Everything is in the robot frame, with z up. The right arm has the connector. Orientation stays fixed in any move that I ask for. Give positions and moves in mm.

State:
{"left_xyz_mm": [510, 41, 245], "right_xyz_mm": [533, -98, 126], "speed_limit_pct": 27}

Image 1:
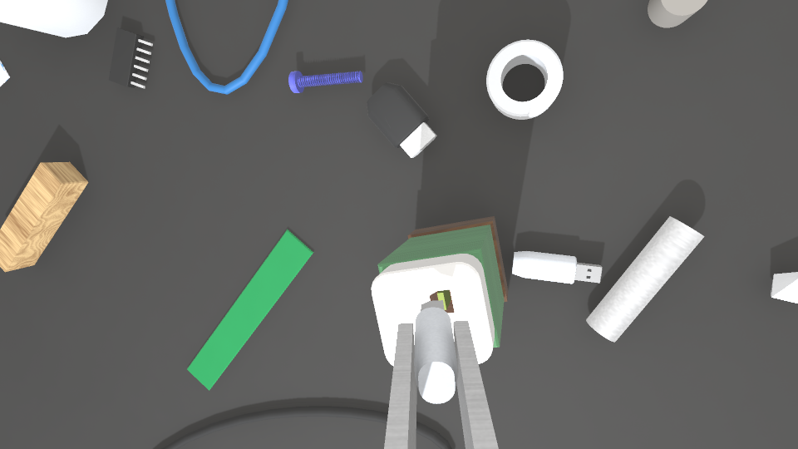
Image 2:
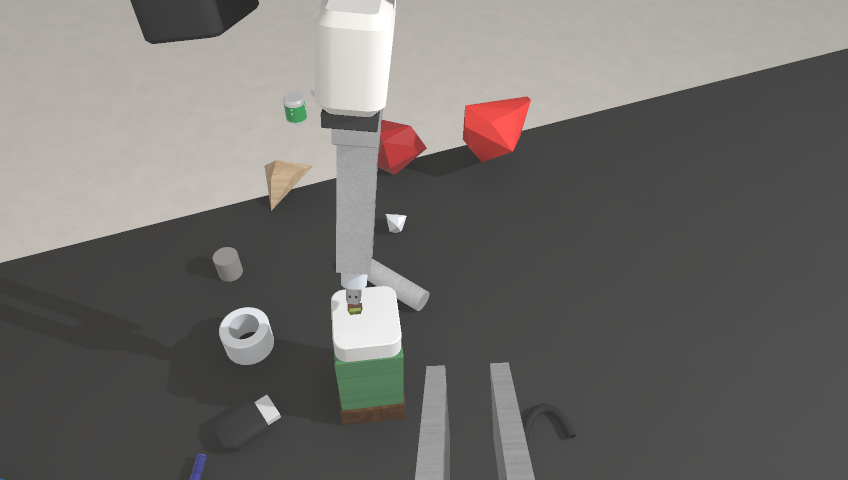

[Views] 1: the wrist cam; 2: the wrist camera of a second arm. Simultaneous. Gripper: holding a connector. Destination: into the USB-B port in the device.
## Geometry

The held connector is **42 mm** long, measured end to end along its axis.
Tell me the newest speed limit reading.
27%
